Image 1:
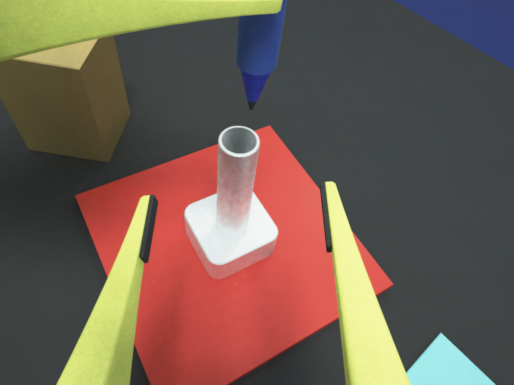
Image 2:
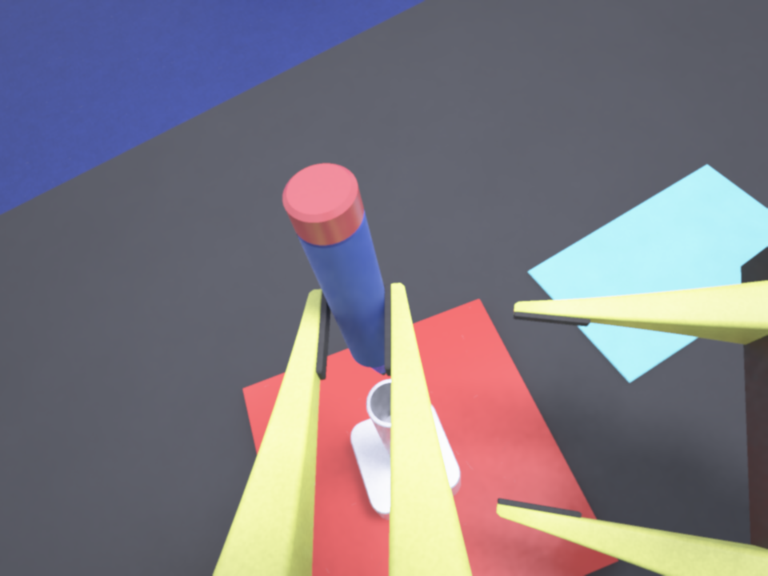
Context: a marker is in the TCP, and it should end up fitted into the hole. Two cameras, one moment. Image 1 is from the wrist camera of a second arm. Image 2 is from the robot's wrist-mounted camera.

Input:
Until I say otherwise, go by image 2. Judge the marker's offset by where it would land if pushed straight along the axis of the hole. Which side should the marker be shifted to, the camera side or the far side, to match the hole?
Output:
The camera side, 3.4 mm.
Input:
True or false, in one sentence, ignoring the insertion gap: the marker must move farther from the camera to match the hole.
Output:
False, it must not move farther from the camera.
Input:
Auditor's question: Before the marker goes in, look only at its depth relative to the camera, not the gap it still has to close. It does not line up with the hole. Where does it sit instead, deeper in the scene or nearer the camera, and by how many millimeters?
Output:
Deeper in the scene, 3.4 mm
